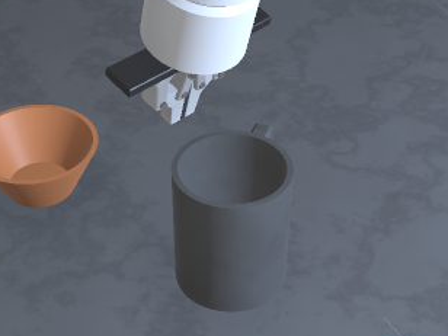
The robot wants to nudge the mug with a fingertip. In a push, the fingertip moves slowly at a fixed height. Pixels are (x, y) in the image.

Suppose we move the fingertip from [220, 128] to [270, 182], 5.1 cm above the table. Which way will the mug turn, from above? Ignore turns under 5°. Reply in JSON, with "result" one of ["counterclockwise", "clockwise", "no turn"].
{"result": "clockwise"}
